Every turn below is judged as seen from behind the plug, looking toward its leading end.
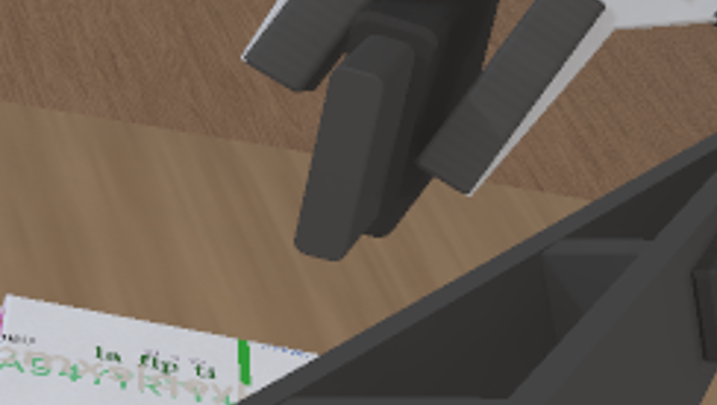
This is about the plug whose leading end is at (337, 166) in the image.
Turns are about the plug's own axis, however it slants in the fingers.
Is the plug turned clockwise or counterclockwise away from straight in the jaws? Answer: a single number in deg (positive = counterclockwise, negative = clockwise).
-19
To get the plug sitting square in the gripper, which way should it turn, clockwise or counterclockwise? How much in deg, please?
Counterclockwise, 19°
